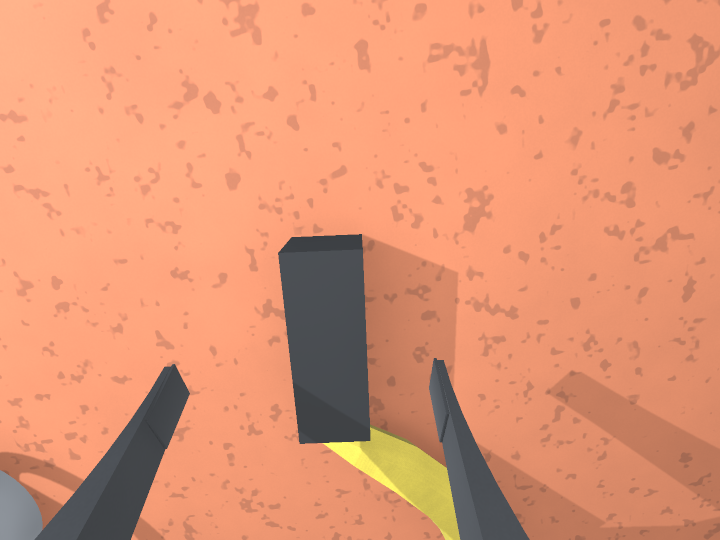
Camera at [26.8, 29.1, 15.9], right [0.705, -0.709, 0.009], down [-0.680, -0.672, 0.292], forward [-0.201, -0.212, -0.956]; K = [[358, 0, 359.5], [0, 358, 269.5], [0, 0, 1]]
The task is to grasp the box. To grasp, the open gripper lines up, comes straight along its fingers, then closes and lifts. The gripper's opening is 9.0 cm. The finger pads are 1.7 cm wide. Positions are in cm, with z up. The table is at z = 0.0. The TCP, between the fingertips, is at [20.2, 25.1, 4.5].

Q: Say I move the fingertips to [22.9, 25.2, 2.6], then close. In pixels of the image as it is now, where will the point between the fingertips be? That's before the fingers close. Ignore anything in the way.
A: [356, 304]

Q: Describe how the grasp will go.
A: It's held firmly, and lifts cleanly.

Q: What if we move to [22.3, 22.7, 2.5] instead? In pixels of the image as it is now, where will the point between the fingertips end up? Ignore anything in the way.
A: [389, 350]

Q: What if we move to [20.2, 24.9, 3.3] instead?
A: [313, 360]
